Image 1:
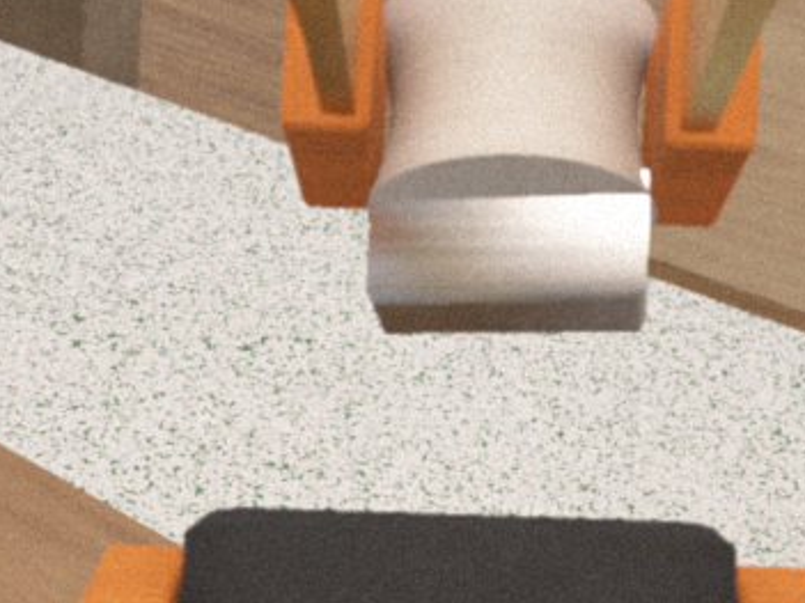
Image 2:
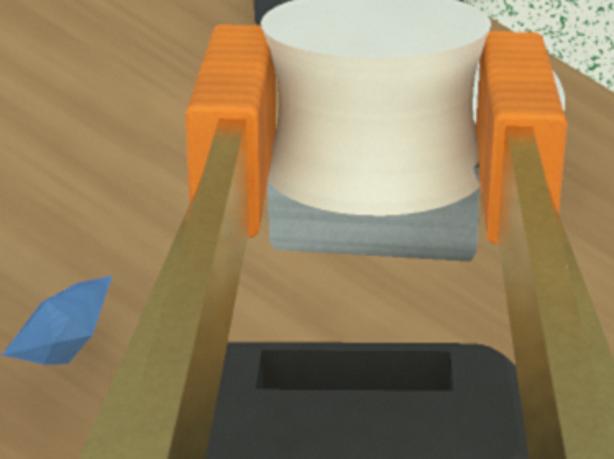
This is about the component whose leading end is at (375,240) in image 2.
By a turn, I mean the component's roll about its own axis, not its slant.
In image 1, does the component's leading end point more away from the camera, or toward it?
Toward
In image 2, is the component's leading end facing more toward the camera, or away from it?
Away
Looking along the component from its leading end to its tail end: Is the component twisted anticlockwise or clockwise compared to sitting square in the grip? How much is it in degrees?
Anticlockwise, 6°
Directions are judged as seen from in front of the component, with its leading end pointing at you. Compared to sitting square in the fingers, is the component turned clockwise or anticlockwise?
Anticlockwise
